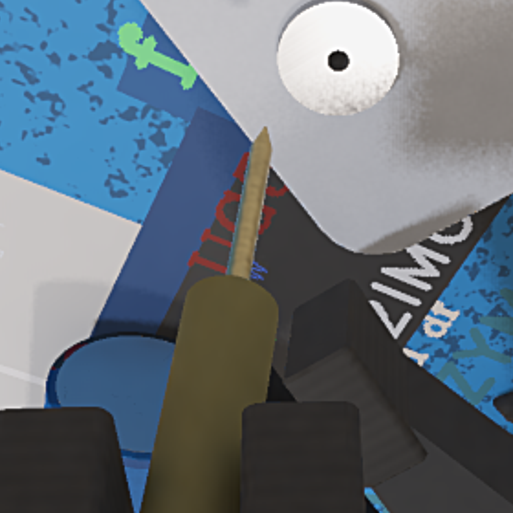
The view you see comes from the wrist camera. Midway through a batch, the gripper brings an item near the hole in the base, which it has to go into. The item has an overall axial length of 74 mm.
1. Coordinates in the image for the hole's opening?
(338, 60)

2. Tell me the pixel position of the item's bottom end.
(265, 127)

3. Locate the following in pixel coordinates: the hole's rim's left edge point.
(326, 60)

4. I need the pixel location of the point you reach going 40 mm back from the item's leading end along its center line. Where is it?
(211, 423)

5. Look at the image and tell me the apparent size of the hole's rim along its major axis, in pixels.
24 px

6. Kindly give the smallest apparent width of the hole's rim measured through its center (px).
22 px

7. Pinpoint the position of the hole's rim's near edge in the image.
(338, 49)

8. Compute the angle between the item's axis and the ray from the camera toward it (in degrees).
40.4 deg

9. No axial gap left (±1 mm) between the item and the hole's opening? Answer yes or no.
no

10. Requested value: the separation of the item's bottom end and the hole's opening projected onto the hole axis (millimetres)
13 mm

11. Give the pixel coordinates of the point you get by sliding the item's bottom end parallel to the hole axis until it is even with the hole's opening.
(266, 67)

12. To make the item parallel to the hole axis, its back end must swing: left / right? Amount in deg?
right, 7.1 deg

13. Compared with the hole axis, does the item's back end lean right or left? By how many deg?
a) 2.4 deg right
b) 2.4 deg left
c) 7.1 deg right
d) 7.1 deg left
d

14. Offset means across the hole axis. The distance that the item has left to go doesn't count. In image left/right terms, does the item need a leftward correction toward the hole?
No

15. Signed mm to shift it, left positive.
-8 mm

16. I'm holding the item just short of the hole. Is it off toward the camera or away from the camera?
It's off away from the camera.

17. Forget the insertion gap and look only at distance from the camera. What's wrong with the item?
Too far from the camera.

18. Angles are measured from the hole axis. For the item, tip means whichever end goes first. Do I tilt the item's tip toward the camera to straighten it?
No.
